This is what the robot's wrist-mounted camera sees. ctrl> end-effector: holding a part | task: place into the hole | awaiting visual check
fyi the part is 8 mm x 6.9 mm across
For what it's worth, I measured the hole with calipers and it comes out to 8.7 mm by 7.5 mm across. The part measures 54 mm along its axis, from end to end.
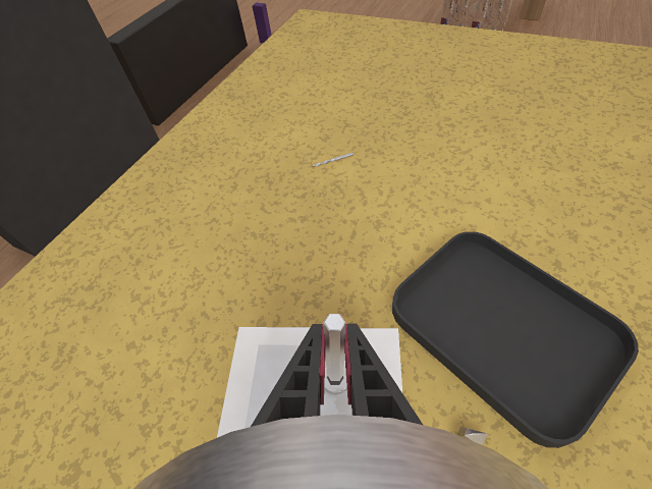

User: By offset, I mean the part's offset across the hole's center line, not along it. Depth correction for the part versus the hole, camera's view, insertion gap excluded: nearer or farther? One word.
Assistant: farther

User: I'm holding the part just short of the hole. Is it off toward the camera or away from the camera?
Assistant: It's off toward the camera.

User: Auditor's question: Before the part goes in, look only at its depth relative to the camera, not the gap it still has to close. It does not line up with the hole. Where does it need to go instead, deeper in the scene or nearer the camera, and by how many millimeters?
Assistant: Deeper in the scene, 1.9 mm

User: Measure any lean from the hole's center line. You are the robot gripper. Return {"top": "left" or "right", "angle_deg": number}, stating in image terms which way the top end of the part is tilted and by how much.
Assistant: {"top": "right", "angle_deg": 3}
